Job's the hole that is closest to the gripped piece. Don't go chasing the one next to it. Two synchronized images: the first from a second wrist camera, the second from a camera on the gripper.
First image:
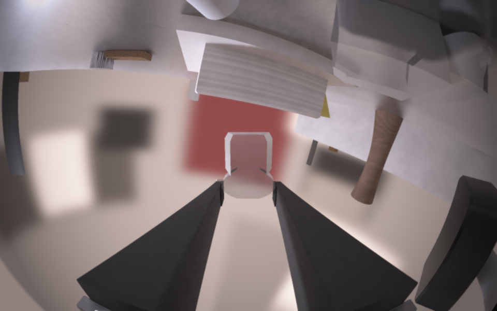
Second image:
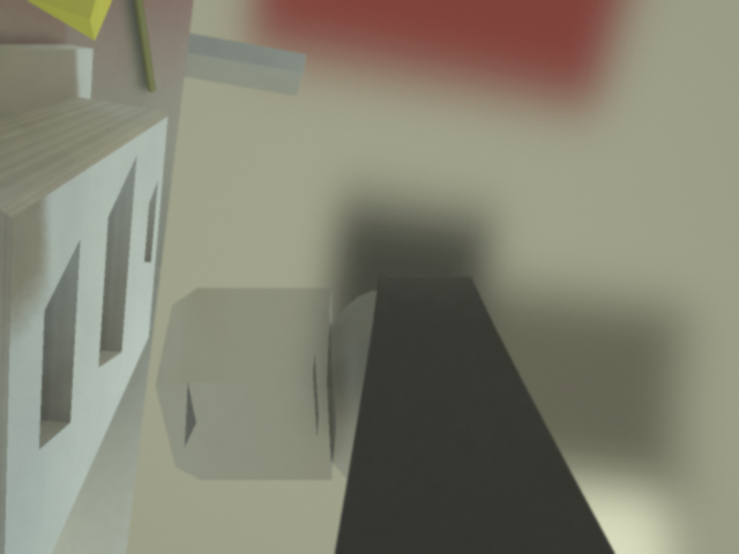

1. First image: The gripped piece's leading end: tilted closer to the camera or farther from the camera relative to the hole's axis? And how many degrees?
Farther, 3 deg
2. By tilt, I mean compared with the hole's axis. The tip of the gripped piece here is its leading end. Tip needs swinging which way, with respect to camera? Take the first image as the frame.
Toward the camera.
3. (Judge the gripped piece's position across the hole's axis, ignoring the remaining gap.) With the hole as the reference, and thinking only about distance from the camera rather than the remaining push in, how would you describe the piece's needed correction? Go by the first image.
Further from the camera
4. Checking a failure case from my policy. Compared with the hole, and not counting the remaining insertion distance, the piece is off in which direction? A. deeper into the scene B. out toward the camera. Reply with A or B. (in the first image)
B
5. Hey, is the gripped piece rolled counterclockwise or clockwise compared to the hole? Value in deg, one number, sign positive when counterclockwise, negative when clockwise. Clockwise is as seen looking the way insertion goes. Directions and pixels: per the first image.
17
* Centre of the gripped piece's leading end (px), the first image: (248, 133)
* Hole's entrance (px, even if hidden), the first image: (259, 104)
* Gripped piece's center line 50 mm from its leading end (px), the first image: (248, 196)
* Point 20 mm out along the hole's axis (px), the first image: (253, 130)
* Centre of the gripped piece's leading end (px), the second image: (175, 396)
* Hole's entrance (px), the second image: (59, 356)
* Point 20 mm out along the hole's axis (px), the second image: (169, 367)
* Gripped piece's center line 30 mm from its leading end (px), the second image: (333, 396)
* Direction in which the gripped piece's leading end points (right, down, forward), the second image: [-1.00, 0.00, 0.00]
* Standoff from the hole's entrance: 0.0220 m
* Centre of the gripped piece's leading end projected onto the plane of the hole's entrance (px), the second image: (54, 384)
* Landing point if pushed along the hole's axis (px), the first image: (254, 103)
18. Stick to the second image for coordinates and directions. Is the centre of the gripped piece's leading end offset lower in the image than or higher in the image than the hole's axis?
Lower
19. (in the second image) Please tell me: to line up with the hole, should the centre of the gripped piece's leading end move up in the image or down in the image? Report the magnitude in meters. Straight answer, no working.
Up, 0.0052 m
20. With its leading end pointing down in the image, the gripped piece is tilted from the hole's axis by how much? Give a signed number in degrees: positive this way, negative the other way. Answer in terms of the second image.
6
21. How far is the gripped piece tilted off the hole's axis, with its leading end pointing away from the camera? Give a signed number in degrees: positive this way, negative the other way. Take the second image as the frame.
11
